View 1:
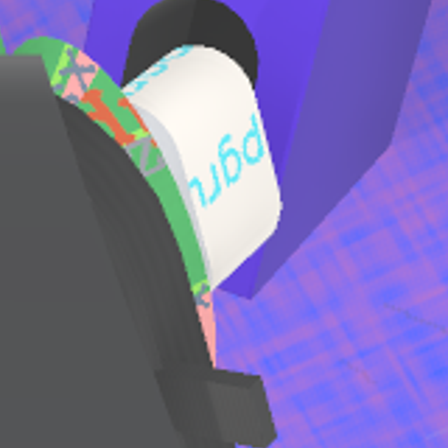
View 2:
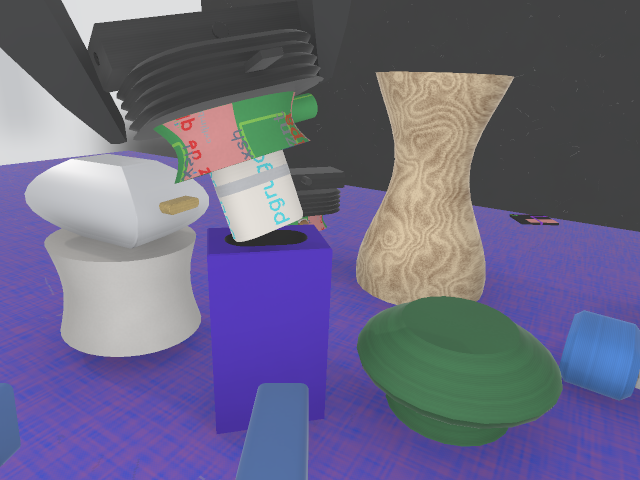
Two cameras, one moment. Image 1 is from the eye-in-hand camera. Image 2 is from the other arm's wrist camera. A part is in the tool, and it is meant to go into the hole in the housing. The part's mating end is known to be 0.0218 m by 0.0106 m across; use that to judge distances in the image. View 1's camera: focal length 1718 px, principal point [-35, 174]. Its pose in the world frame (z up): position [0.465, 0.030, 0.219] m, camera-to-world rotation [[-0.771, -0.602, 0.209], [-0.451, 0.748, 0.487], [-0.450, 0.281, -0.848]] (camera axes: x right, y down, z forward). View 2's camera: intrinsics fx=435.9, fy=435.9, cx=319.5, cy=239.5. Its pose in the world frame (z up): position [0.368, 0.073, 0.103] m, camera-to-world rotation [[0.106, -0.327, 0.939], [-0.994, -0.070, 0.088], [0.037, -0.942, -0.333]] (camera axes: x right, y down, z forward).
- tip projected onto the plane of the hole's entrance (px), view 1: [239, 129]
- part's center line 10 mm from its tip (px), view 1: [166, 191]
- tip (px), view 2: [270, 228]
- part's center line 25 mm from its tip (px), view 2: [240, 142]
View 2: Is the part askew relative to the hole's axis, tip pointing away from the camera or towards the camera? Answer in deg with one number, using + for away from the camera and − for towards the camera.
-9
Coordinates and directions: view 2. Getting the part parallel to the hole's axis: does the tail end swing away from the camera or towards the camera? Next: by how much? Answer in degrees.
9° towards
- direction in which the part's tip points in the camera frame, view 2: [0.30, 0.93, 0.21]
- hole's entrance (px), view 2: [266, 237]
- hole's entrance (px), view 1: [180, 112]
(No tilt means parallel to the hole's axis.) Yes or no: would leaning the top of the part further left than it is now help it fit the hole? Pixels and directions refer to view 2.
no
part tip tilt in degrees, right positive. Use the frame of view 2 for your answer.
19
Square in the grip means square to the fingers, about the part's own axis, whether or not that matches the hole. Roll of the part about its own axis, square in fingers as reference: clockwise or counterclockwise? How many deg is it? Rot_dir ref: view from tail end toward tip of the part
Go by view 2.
22° counterclockwise
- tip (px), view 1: [224, 142]
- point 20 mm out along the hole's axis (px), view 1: [105, 167]
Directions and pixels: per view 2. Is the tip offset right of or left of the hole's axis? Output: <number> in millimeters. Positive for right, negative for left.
+1.1
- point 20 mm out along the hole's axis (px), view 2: [266, 171]
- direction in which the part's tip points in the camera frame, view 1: [0.64, -0.47, 0.61]
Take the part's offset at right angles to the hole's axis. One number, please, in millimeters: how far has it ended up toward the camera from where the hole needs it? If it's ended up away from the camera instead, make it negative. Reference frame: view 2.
+6.3 mm
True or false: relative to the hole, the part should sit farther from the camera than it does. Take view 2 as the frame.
True
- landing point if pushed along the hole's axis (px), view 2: [270, 244]
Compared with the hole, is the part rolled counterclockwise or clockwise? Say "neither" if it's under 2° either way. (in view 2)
counterclockwise
